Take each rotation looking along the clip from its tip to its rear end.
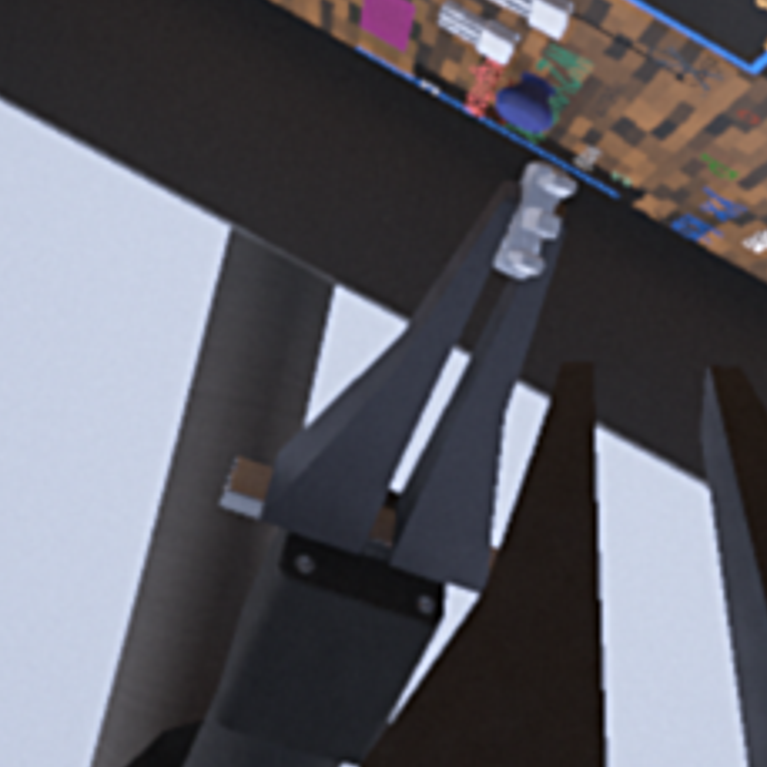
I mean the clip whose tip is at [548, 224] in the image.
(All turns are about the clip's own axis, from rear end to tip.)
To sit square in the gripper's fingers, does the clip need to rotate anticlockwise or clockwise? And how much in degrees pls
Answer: 0°
